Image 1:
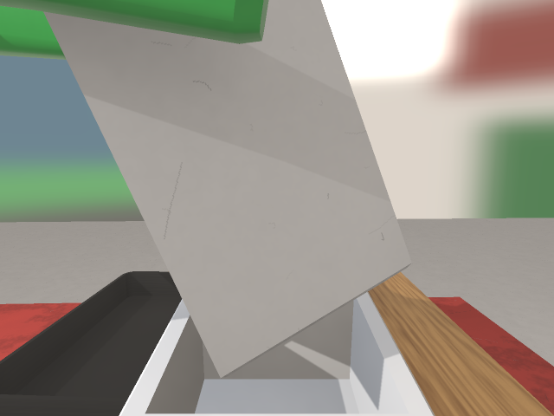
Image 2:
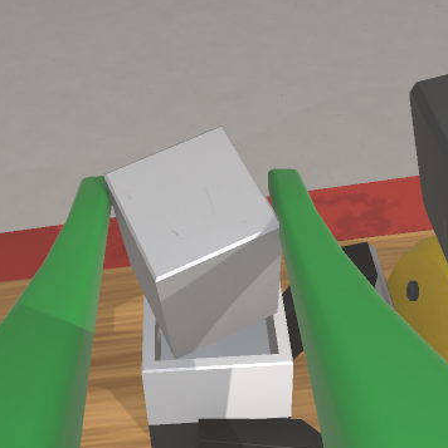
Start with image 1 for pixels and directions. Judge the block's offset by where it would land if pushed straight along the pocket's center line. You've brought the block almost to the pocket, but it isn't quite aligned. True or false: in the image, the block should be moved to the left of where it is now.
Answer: True

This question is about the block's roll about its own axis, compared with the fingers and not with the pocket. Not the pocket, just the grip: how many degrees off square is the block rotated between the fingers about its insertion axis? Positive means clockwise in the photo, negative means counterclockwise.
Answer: -23°

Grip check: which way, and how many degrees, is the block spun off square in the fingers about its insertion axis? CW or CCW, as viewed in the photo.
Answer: CCW 23°

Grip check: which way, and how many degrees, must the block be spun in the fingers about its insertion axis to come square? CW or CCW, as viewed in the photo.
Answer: CW 23°

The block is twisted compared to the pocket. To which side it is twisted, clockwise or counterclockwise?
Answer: Counterclockwise

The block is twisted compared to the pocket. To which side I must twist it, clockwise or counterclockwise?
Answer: Clockwise

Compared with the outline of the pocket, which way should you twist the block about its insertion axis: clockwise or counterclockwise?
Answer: Twist it clockwise.

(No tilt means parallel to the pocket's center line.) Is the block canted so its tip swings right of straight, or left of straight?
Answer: Right

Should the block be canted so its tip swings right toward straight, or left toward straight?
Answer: Left

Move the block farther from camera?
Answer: No

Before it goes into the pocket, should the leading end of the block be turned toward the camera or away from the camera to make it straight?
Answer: away
